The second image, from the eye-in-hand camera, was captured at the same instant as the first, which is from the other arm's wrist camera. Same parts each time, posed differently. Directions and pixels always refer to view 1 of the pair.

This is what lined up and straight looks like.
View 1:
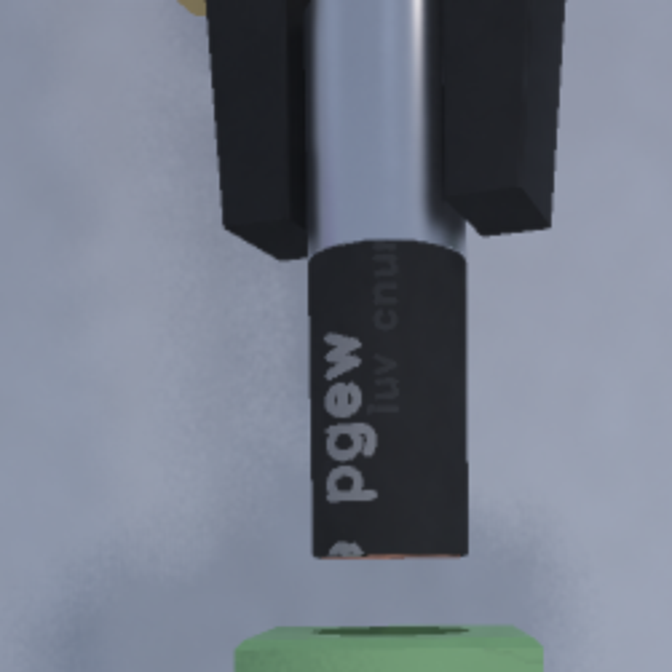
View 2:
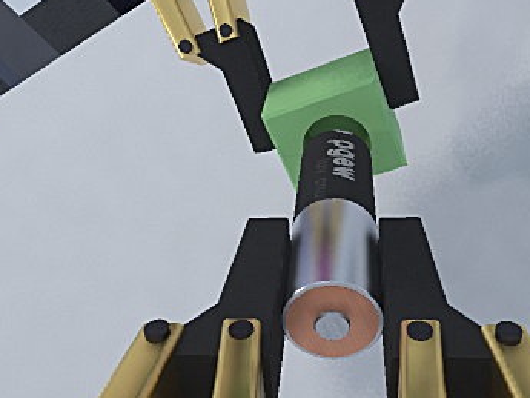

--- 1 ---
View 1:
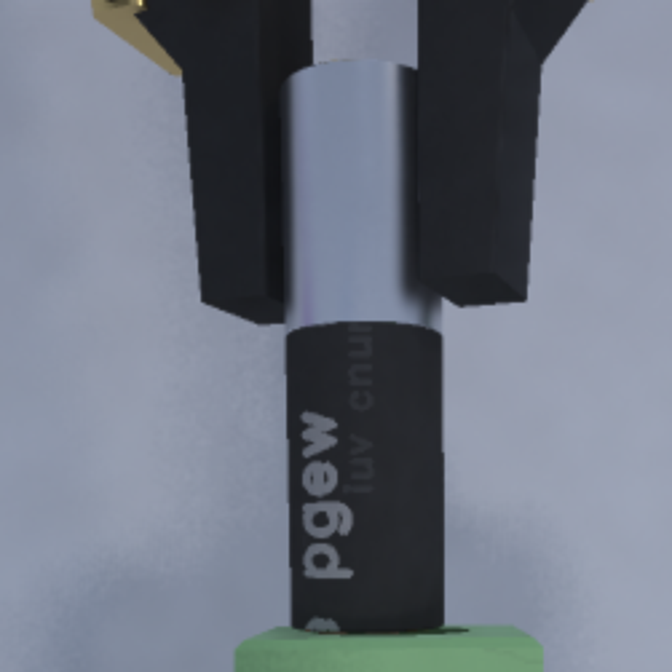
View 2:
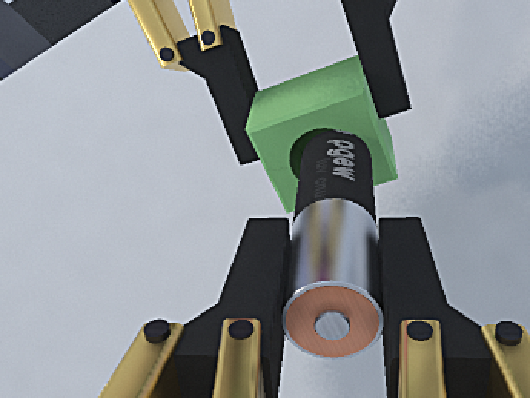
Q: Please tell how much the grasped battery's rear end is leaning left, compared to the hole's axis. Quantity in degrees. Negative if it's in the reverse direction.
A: 0

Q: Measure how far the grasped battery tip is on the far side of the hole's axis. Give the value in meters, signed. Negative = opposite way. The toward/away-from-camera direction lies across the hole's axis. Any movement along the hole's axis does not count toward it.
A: 0.0015

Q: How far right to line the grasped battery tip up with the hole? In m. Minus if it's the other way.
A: 0.0031

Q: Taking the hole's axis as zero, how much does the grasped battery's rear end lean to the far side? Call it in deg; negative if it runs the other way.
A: -1
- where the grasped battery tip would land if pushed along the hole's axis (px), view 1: [368, 630]

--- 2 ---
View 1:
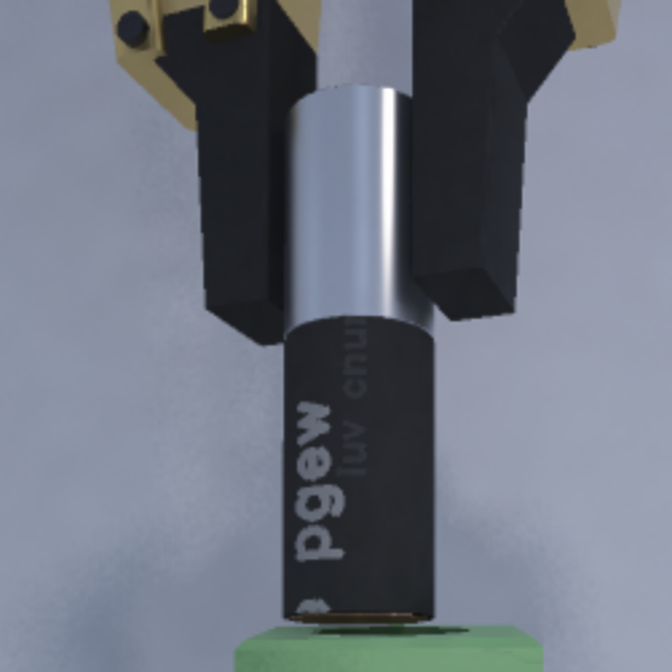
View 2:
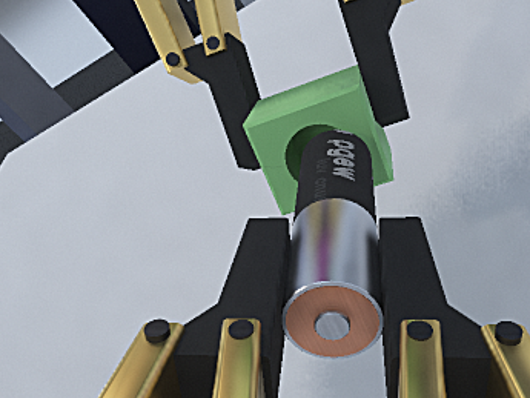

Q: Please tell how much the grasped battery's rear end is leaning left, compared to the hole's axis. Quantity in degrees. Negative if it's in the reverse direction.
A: -1

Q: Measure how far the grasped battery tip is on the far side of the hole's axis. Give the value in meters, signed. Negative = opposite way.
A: 0.0022

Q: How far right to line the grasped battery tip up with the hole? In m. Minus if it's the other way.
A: 0.0044

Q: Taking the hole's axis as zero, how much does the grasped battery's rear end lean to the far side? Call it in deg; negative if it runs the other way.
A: 7
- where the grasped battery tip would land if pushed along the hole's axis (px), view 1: [358, 630]

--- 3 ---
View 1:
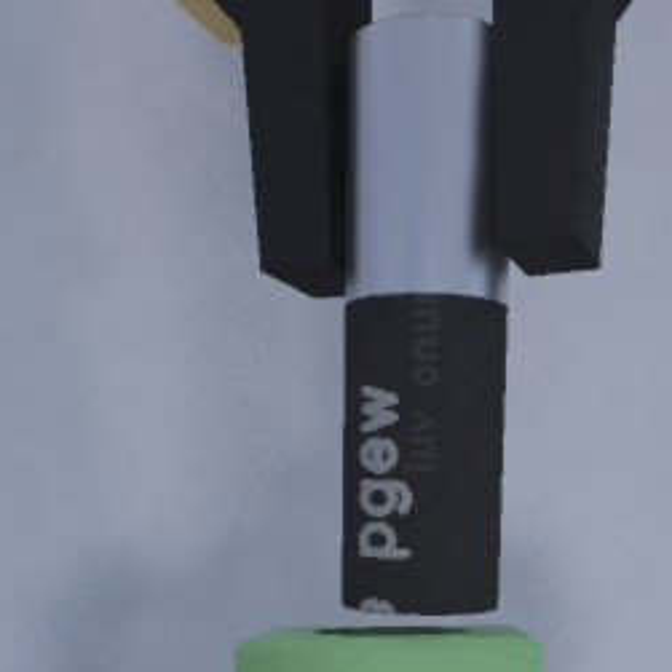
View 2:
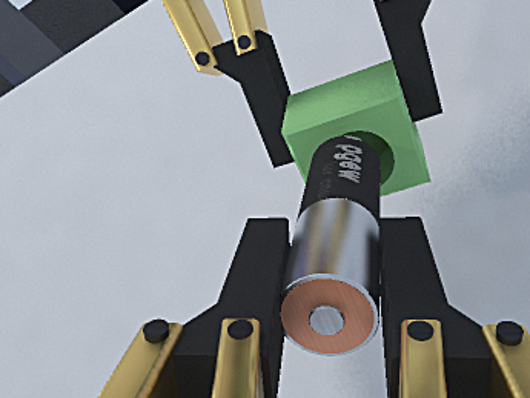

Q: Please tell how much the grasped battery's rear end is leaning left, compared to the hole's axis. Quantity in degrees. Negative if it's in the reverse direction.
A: -2

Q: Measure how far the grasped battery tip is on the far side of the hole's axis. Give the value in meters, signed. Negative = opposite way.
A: -0.0015

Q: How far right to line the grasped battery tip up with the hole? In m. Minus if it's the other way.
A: -0.0039

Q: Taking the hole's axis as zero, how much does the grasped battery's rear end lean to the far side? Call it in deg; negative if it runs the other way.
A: -4
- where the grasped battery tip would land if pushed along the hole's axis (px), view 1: [419, 631]
